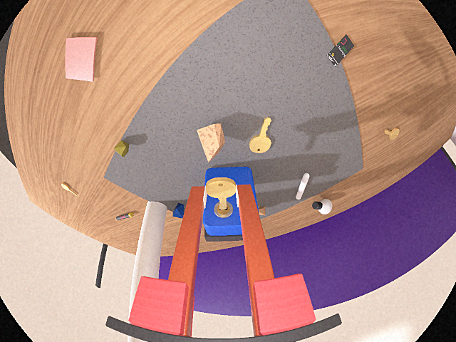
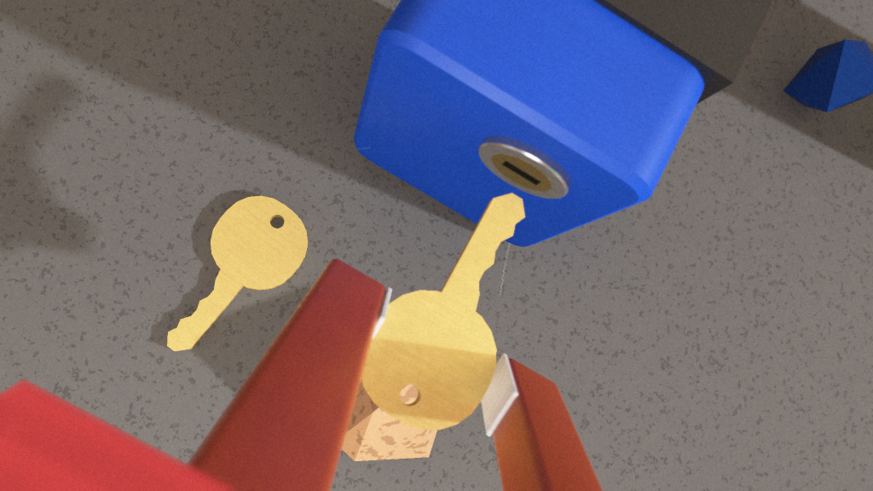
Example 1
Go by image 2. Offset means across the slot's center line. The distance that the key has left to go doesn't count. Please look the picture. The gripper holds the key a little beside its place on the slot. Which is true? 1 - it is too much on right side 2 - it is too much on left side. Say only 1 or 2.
1

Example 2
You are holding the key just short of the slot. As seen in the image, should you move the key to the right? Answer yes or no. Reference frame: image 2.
No

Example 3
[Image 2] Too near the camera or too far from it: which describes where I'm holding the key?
Too near the camera.

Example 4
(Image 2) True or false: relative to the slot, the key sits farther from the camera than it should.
False

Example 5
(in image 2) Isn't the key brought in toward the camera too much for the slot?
Yes
